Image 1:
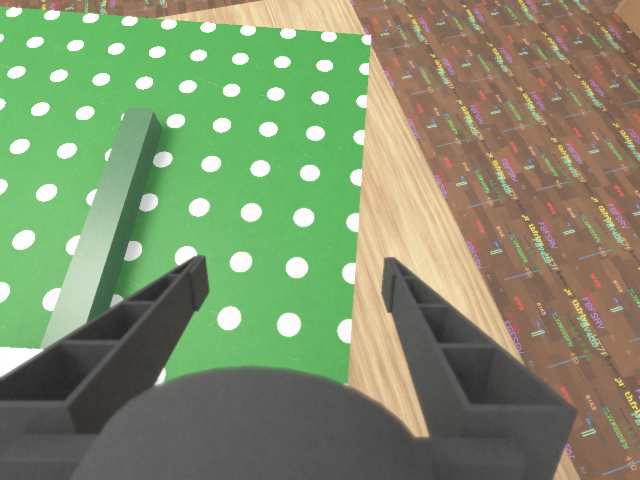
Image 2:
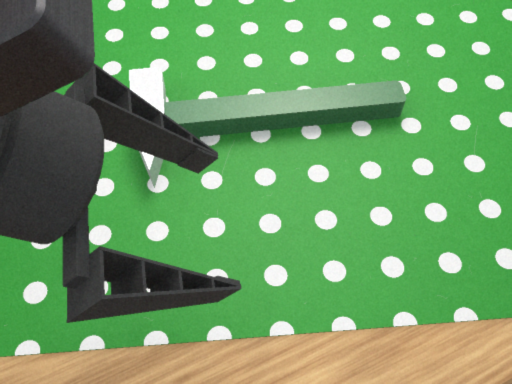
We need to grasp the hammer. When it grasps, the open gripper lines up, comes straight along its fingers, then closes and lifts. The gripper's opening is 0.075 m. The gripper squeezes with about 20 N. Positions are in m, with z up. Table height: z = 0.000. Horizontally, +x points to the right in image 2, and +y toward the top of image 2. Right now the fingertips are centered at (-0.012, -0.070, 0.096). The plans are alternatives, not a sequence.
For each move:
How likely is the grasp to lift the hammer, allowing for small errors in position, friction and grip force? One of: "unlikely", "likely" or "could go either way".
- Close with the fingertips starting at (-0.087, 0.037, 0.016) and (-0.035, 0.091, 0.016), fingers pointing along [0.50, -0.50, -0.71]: unlikely
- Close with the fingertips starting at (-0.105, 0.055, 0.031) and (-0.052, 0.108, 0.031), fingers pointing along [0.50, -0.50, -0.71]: unlikely
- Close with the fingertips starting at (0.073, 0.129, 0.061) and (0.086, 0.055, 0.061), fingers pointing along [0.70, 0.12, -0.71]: unlikely
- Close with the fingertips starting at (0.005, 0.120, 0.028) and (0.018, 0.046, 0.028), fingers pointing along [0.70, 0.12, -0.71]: unlikely
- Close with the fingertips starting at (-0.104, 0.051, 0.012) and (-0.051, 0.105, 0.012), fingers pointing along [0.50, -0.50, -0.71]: likely
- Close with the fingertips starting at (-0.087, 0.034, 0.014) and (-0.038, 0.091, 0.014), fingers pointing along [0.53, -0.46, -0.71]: could go either way
